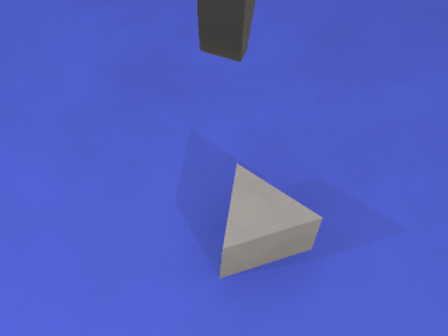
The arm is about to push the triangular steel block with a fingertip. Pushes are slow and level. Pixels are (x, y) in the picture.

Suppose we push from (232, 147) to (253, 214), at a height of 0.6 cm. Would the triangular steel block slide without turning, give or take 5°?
No
